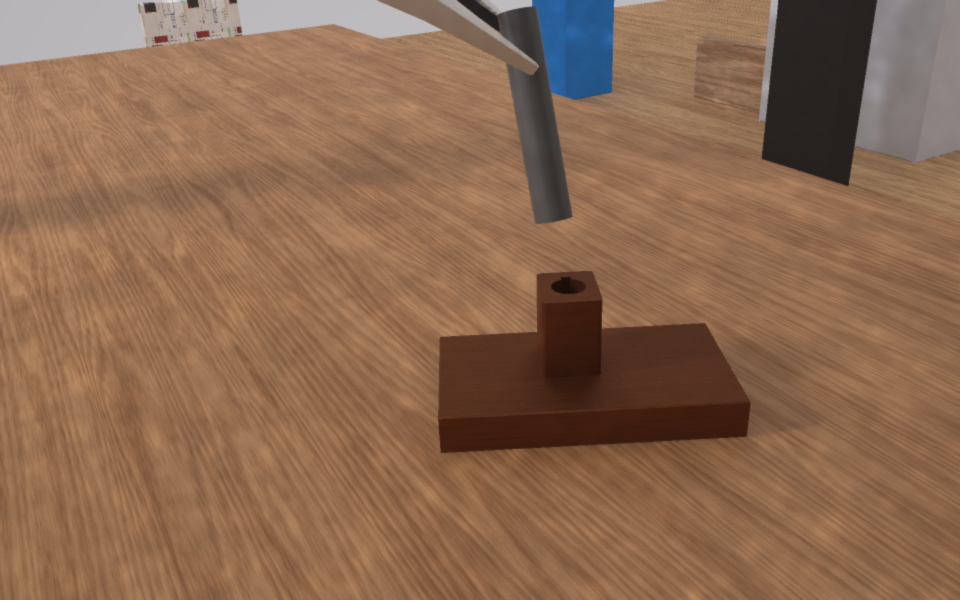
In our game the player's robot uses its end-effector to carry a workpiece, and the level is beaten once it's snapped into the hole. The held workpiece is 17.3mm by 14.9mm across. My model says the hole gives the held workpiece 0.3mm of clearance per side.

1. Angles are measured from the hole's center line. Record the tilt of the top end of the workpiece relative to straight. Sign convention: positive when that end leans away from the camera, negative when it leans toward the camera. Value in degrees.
15°
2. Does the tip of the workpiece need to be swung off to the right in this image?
No.
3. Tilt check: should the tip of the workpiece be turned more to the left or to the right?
left
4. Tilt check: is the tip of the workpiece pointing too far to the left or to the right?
right
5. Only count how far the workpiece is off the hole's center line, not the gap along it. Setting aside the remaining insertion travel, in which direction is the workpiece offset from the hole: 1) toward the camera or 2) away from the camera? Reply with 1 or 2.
1
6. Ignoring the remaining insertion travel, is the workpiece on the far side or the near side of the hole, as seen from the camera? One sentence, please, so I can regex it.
It is on the near side.
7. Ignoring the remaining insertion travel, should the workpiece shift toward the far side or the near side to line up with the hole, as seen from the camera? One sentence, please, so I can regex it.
It should shift toward the far side.
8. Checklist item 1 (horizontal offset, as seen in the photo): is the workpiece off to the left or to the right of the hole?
Left
